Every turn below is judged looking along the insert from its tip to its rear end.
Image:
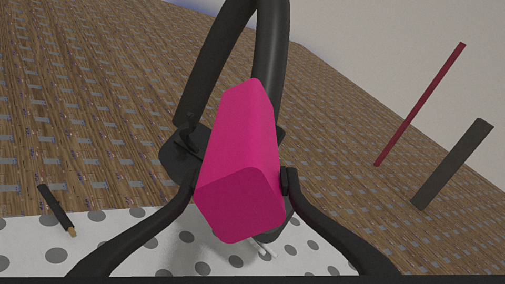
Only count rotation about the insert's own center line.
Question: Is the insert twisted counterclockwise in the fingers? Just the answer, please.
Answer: no
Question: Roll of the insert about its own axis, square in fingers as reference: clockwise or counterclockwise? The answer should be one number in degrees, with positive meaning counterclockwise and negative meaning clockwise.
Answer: -25
